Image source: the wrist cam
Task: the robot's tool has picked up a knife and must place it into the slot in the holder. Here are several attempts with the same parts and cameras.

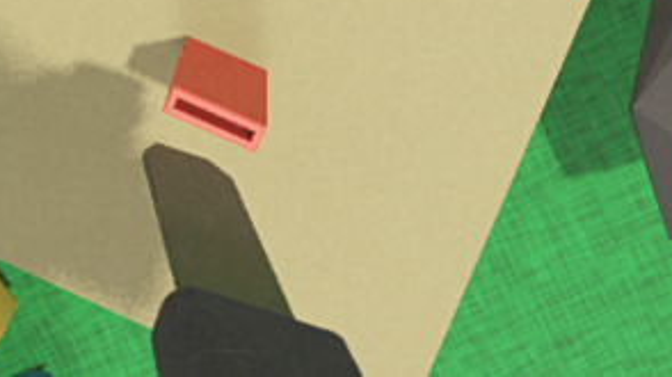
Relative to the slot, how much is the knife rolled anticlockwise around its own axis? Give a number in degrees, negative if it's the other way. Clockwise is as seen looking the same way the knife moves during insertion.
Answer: 3

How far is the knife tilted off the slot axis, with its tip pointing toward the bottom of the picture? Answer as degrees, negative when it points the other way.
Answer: -2
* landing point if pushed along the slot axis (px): [191, 108]

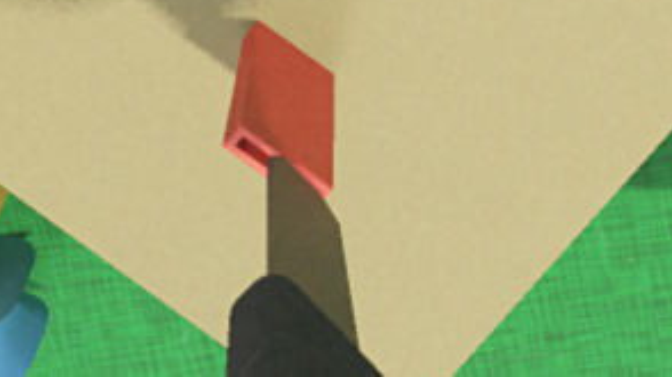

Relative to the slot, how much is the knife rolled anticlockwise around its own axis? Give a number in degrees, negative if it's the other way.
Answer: -9

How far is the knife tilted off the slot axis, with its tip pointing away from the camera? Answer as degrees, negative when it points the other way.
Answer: 11
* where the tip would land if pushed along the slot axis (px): [302, 173]
